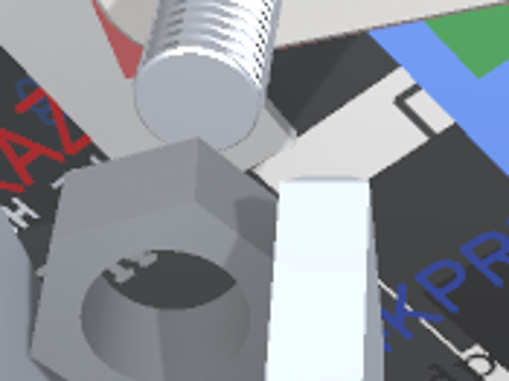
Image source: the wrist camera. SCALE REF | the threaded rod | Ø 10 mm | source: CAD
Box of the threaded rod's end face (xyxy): [132, 49, 259, 154]
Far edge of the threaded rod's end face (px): (184, 152)
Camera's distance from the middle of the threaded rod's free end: 10.9 cm
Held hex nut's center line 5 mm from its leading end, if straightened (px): (160, 295)
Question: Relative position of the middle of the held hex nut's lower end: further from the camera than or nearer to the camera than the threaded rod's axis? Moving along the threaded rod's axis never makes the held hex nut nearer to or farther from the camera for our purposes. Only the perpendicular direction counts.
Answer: Further
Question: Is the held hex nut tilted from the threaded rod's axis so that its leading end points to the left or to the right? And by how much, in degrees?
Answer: Left, 4.8°
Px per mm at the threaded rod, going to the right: 13.5
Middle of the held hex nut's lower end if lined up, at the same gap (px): (170, 208)
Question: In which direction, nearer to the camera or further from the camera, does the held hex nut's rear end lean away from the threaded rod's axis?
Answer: Nearer
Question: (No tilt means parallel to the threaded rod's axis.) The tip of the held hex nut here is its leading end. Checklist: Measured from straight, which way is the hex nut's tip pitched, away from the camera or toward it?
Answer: The tip is pitched 8.0° away from the camera.
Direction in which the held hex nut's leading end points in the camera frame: [-0.12, -0.53, 0.84]
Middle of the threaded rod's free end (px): (196, 103)
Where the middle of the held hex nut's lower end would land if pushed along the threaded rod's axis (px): (197, 141)
